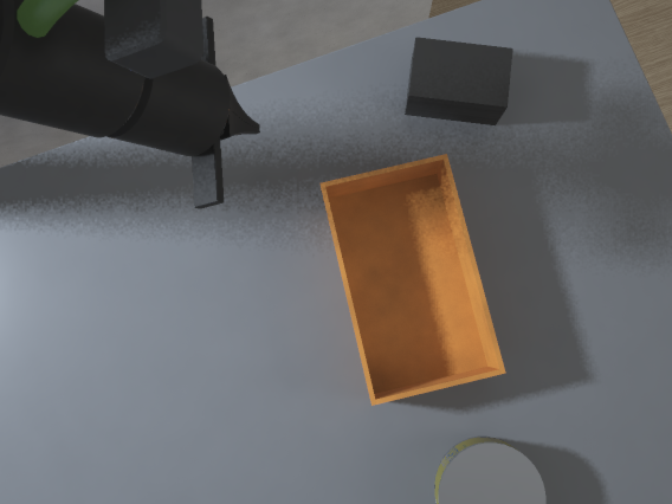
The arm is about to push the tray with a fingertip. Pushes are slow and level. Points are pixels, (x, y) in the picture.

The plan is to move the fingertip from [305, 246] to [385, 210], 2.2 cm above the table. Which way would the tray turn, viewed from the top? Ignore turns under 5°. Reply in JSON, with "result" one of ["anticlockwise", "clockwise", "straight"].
{"result": "clockwise"}
